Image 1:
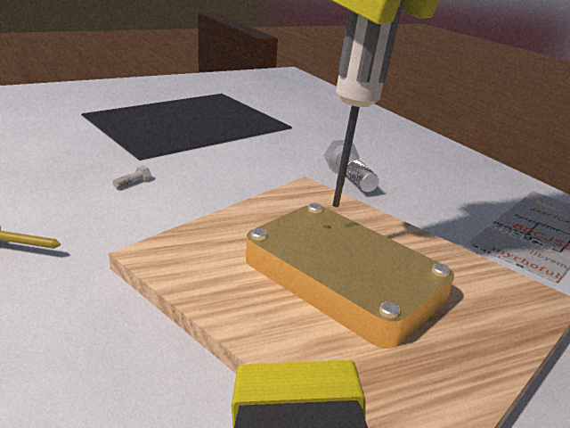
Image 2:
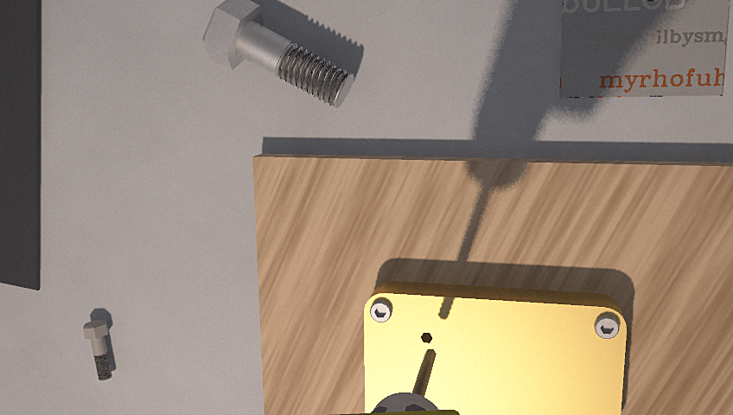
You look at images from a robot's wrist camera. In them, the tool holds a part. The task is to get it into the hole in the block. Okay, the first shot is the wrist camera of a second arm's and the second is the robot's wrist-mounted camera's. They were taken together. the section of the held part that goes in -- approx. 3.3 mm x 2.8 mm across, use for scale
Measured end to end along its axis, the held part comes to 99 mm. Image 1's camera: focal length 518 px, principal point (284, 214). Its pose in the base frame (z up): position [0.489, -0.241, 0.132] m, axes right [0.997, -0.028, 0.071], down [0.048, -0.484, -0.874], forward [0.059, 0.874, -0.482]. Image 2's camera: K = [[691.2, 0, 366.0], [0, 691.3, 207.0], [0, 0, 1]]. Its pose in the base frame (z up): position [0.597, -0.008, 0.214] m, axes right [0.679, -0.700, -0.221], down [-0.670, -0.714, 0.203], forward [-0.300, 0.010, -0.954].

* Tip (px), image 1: (335, 205)
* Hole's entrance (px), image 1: (327, 226)
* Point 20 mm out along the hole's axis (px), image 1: (332, 185)
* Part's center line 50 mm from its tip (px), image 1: (359, 88)
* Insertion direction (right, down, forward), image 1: [-0.07, 0.87, 0.48]
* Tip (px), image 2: (430, 353)
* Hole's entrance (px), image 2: (426, 337)
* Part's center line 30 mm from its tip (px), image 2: (417, 396)
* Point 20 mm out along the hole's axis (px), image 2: (416, 366)
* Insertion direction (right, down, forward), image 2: [0.22, -0.20, 0.95]
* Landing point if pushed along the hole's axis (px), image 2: (435, 338)
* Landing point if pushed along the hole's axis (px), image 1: (332, 229)
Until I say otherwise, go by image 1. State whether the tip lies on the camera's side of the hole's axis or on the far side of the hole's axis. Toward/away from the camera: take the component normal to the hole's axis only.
Camera's side
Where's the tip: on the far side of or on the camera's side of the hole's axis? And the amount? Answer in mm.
Camera's side, 1.5 mm
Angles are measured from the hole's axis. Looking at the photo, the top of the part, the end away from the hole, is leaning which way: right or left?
right
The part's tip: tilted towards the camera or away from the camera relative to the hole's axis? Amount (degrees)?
Towards, 2°
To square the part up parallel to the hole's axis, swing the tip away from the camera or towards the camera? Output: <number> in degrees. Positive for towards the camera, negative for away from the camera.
-2
